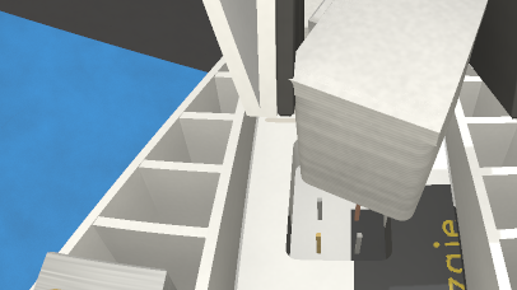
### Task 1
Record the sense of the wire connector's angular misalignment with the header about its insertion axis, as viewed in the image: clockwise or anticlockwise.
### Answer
clockwise
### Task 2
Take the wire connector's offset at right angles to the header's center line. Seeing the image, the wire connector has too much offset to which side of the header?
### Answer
The right
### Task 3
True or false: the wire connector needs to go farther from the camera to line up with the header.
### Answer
False
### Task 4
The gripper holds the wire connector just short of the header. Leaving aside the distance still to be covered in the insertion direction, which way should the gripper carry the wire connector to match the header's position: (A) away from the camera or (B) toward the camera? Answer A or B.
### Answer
B
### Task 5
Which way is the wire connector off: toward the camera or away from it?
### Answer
Away from the camera, 1 mm.
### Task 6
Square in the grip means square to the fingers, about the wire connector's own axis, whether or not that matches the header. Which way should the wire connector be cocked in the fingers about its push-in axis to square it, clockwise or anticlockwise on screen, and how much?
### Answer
anticlockwise, 25°
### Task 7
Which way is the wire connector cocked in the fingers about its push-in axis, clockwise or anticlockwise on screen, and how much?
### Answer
clockwise, 25°
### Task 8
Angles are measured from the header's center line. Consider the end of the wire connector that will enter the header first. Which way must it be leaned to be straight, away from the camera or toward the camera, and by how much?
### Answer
Toward the camera, 2°
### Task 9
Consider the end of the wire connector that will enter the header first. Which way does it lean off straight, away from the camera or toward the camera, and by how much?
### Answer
Away from the camera, 2°
